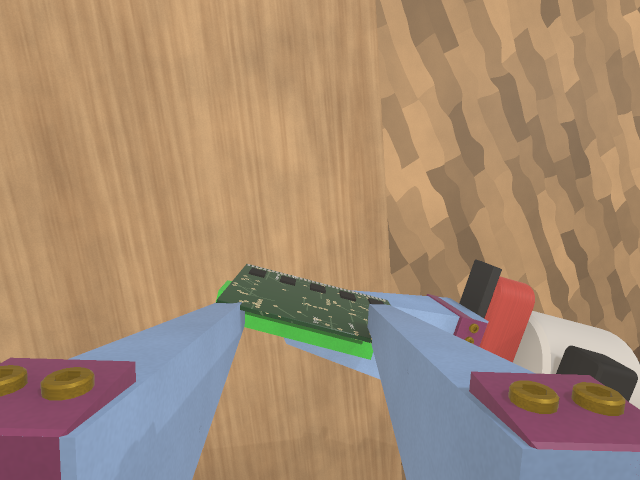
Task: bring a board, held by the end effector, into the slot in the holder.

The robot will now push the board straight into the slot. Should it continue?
No. Move the board 10 mm left and 24 mm farther from the camera. Then push it straight in.
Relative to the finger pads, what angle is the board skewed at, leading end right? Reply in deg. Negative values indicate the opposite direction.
0
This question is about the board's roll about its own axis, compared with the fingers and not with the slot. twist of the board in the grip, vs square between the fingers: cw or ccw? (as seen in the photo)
cw
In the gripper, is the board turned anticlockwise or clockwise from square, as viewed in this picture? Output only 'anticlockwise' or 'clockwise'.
clockwise
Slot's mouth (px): [295, 325]
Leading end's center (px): [317, 283]
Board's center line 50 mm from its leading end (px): [319, 315]
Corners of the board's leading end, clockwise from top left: [249, 264], [384, 299], [383, 302], [248, 267]
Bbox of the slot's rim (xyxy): [229, 306, 360, 344]
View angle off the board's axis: 14 degrees
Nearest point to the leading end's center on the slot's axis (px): [295, 330]
